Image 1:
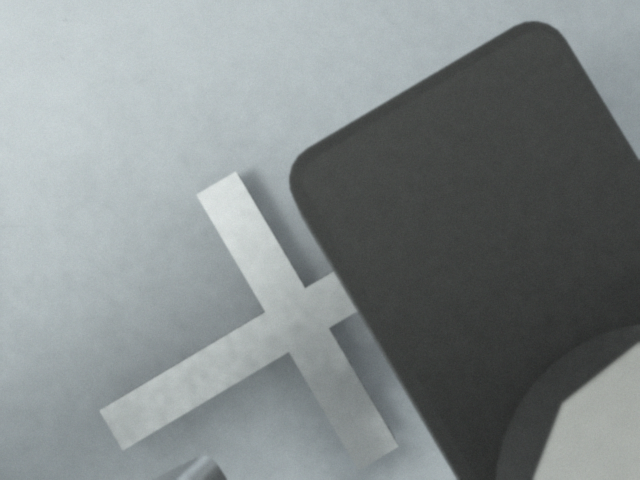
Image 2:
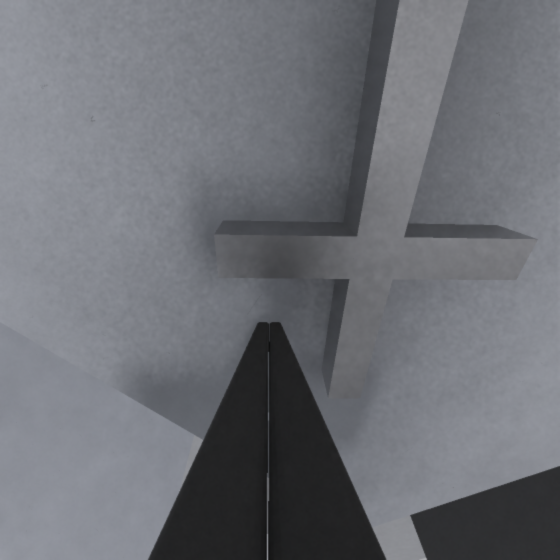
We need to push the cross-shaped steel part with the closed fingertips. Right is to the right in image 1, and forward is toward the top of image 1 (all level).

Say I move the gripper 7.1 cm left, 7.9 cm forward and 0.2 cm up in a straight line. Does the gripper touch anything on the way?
Yes.
